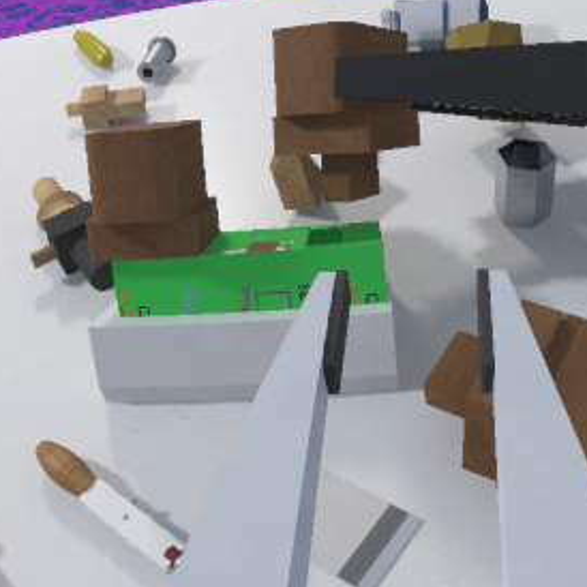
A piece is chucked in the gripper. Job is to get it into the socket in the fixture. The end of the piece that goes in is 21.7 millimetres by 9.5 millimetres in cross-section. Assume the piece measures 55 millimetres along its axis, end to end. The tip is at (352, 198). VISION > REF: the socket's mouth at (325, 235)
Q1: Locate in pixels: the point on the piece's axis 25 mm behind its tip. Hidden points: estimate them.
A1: (348, 122)

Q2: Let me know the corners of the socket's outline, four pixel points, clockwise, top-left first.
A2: (309, 229), (343, 227), (342, 242), (305, 245)

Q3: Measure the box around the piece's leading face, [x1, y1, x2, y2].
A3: [325, 194, 378, 202]

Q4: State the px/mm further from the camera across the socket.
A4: 0.6

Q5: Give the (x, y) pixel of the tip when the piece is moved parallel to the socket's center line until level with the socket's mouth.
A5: (355, 228)

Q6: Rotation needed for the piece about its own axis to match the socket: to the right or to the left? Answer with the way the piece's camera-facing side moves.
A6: right

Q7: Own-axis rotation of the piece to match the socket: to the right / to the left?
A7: right

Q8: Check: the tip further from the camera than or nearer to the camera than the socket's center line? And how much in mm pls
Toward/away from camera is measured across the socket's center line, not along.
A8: Can't tell exactly from this view: somewhere between 2.0 mm further and 17.0 mm further. A closer look or another angle would help.

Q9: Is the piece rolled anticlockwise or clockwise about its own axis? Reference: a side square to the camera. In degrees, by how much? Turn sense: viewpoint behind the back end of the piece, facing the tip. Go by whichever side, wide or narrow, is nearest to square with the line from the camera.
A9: 28° clockwise

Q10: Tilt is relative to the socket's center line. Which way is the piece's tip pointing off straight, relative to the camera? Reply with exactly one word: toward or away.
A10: toward

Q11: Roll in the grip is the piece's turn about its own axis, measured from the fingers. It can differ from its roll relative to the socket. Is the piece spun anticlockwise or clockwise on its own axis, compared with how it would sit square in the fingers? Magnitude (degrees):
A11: 27° clockwise
